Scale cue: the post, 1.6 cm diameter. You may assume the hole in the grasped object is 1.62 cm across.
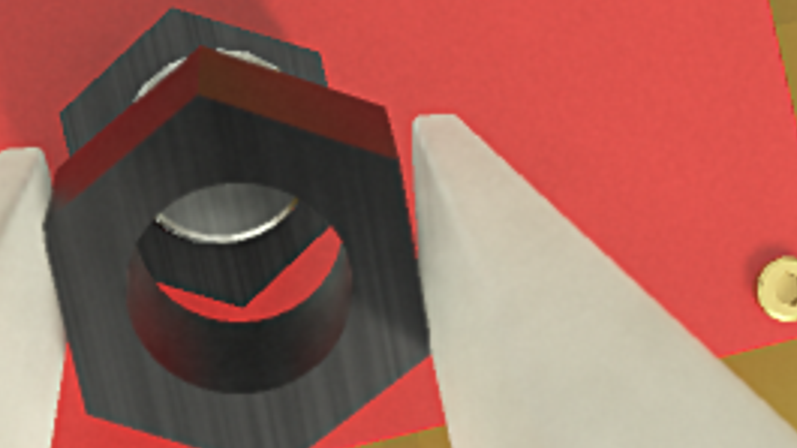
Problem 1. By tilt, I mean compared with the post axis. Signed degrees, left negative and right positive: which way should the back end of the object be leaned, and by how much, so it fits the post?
+3°
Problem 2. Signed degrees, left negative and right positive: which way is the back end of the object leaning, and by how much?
-3°
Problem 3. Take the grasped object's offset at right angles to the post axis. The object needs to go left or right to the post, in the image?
Left
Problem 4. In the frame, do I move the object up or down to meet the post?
up
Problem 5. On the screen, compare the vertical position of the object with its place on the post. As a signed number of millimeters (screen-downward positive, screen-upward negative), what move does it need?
-6 mm
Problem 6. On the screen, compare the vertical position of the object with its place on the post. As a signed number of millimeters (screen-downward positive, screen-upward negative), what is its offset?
+6 mm
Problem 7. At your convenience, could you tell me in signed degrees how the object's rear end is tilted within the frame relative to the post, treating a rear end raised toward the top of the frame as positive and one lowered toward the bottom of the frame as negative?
-20°
